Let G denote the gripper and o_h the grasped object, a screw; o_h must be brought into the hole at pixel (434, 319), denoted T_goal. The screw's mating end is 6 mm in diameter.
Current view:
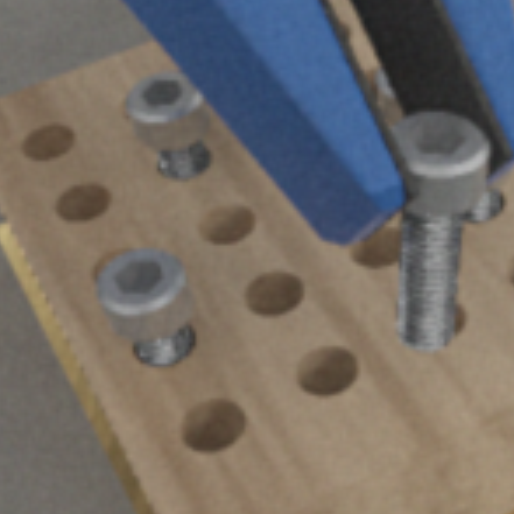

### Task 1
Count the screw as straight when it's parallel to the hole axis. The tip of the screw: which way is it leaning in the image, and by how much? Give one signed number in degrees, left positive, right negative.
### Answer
7°
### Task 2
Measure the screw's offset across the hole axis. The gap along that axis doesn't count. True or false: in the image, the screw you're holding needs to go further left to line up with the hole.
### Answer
False
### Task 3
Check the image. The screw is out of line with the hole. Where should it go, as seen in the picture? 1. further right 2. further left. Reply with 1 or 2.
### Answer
1
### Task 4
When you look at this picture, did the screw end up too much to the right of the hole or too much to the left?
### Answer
left
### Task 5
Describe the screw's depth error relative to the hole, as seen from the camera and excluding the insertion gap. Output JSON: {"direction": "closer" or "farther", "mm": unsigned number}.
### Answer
{"direction": "closer", "mm": 7.5}
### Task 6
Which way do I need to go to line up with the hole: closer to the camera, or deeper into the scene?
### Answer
Deeper into the scene.
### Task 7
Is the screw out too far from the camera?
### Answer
No
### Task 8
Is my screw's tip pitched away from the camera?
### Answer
No.
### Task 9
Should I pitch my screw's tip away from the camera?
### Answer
Yes.
